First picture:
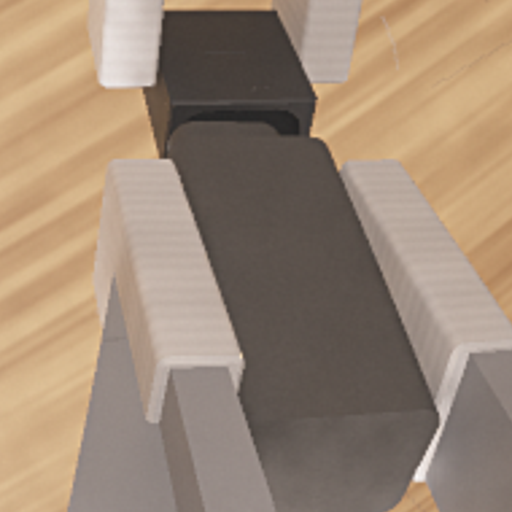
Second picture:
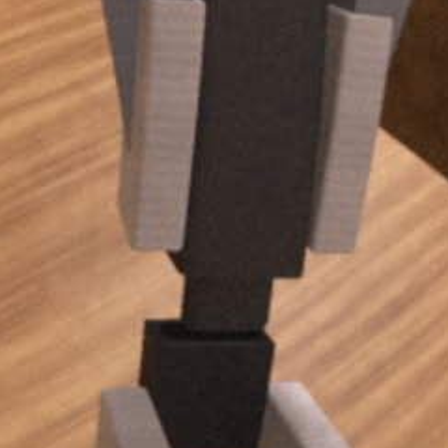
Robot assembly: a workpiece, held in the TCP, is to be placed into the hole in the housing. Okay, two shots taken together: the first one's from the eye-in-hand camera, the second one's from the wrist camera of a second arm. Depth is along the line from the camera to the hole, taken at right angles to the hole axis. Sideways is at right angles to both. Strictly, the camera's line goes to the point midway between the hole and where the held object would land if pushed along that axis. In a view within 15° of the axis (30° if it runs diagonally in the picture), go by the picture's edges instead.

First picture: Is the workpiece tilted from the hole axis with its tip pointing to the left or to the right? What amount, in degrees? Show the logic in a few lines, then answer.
Tip at (223, 139)
50 mm back along its center line: (314, 437)
If it were straight, that would be at (314, 437)
The difference has a component of 0.0 px to the right
At about 10.17 px/mm, that's 0.0 / 10.17 = 0.0 mm
Its back end leans asin(0.0 / 50) = 0° that way
Final answer: 0°
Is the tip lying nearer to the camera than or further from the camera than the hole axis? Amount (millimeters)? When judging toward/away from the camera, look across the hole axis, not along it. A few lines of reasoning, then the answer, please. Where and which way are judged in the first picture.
The first picture: tip at (223, 139), hole at (240, 135)
The second picture: tip at (224, 324), hole at (209, 329)
Let g be the gap along the axis, d the offset away from the first picture's camera, and s the offset to the right in the first picture
s ≈ -2.3 mm
In the first picture it looks -0.2 mm out along the axis: 0.63 g + 0.78 d + 0.01 s = -0.2
In the second picture it looks 1.1 mm out along the axis: 0.93 g + 0.28 d - 0.25 s = 1.1
Solving: g = 0.8 mm, d = -0.9 mm
Final answer: Nearer, 0.9 mm
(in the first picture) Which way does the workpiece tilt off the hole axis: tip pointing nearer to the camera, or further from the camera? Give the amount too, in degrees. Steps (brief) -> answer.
If it were straight, the workpiece would be seen about 39° from end-on
It's seen about 39° from end-on
Its back end leans 39 - 39 = 0°
Final answer: 0°
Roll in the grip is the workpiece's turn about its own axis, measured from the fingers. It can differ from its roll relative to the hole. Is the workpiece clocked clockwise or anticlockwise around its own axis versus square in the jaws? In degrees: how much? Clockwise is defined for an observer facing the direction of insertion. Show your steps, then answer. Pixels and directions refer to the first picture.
Across its tip, its midline runs from (170, 139) to (274, 140)
Square in the fingers, that would run from (170, 139) to (274, 140)
So it's rolled about 0°
Final answer: 0°
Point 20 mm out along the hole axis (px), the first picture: (273, 234)
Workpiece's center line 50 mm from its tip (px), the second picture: (249, 17)
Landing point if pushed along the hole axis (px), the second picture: (223, 329)
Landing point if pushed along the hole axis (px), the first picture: (222, 135)
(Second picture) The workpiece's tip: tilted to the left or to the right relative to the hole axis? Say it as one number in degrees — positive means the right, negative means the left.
0
